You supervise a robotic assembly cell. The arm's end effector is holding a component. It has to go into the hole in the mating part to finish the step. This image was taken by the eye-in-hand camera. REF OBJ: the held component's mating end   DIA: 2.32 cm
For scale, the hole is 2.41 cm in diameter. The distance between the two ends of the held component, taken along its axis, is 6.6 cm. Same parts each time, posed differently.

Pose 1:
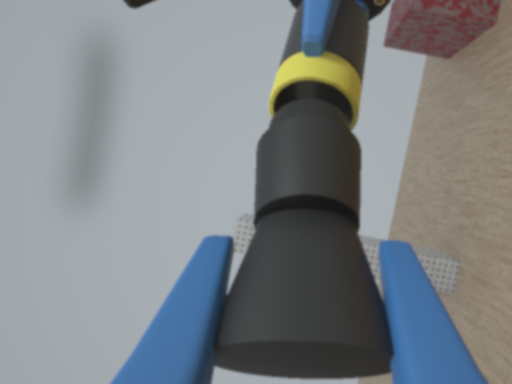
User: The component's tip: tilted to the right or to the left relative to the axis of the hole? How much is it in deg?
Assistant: 7° left

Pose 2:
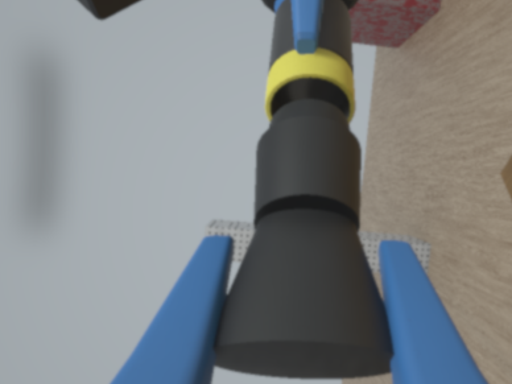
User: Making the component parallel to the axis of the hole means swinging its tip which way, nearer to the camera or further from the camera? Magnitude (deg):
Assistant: 0°
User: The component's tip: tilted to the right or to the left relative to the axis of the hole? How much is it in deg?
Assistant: 0°

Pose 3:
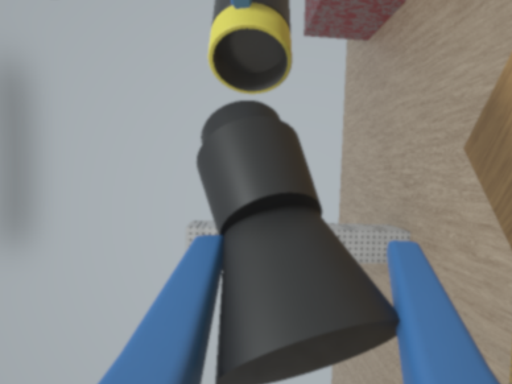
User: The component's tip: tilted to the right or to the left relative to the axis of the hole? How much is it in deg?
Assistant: 15° left

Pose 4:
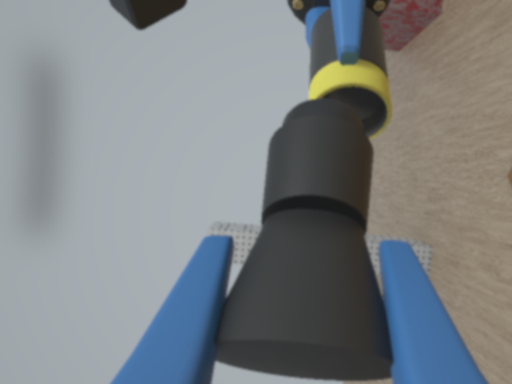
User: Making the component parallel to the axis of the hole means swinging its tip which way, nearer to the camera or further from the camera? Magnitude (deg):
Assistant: 1° further
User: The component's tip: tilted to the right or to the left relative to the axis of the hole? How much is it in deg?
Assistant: 4° right

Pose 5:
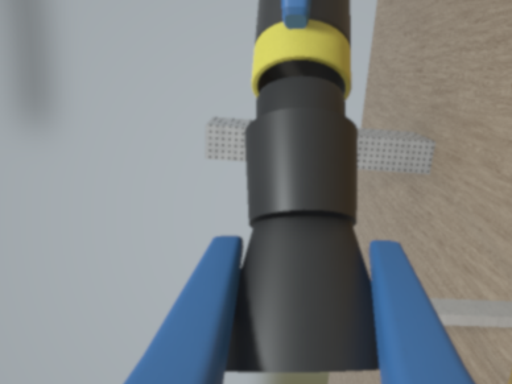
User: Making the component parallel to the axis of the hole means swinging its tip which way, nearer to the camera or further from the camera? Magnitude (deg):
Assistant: 6° further
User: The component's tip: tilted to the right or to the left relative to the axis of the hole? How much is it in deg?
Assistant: 3° left

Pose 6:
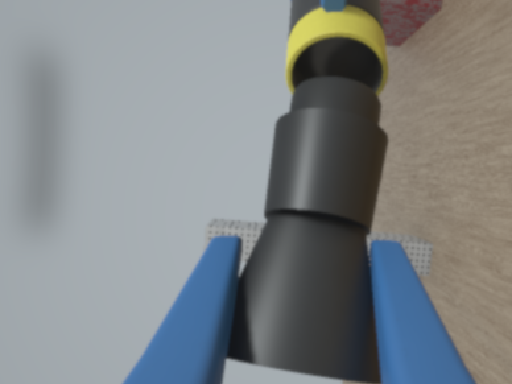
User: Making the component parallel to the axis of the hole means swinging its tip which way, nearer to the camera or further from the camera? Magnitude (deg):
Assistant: 20° further
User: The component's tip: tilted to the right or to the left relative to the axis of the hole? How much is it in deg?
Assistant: 9° right

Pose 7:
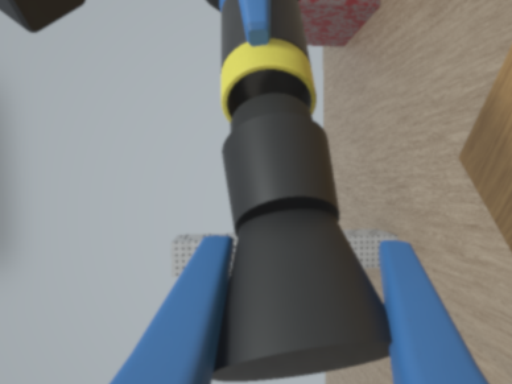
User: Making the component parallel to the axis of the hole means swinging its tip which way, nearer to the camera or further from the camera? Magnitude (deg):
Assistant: 5° further
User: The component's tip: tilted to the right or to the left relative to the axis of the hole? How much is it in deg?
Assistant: 3° left
